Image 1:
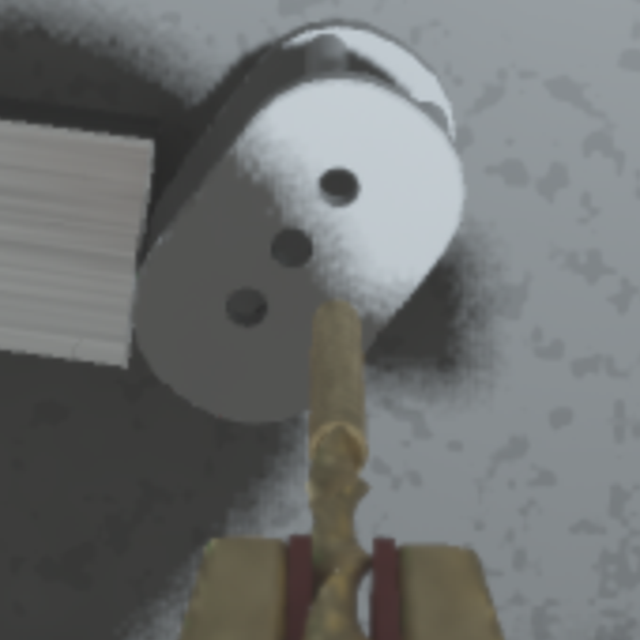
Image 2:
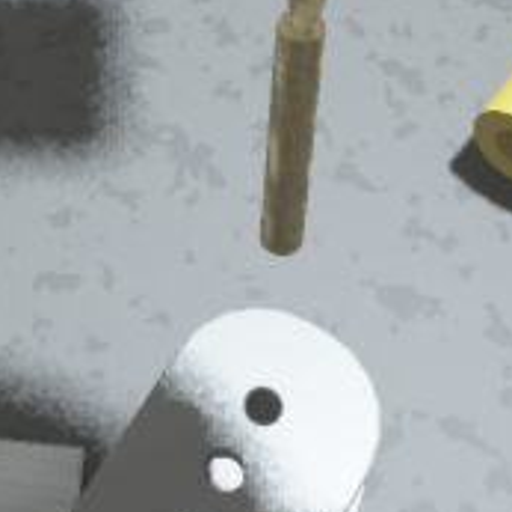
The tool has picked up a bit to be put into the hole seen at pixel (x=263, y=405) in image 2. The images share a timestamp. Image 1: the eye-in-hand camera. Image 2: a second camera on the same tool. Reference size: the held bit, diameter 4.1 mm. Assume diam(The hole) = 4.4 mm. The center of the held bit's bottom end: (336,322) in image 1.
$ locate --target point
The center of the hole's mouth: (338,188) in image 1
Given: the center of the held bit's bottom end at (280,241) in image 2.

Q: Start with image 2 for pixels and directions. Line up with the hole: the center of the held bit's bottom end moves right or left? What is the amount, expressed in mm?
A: Right, 1.1 mm
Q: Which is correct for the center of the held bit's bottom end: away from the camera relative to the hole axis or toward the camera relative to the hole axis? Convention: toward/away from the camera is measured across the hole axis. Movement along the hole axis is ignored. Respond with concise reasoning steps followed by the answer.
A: Image 2: leading end at (280,241), hole at (263,405)
Image 1: leading end at (336,322), hole at (338,188)
Let g be the gap along the axis, d the offset away from image 2's camera, and s the offset to the right in image 2
s ≈ -1.1 mm
In image 2 it looks 14.9 mm out along the axis: 0.38 g + 0.92 d + 0.01 s = 14.9
In image 1 it looks 11.0 mm out along the axis: 0.43 g - 0.87 d + 0.24 s = 11.0
Solving: g = 32.1 mm, d = 2.9 mm
=> Away
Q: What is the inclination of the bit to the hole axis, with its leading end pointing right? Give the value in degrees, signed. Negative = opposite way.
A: 3
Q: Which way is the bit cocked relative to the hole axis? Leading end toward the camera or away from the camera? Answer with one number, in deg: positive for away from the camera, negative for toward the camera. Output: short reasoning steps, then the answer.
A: Leading end at (280,241)
20 mm back along its center line: (295,88)
If it were straight, that would be at (300,125)
The difference has a component of 37.7 px away from the camera
At about 9.65 px/mm, that's 37.7 / 9.65 = 3.9 mm
Its tail end leans asin(3.9 / 20) = 11° that way, so its leading end points toward the camera
=> -11
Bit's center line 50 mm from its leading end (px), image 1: (340,618)
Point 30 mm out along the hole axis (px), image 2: (286,280)
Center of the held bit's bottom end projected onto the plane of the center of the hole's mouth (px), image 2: (257,379)
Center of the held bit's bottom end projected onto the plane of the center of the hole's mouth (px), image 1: (335,160)
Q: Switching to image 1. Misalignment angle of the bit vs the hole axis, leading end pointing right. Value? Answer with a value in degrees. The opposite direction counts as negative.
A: 0
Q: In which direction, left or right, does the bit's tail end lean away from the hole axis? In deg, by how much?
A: 0 degrees
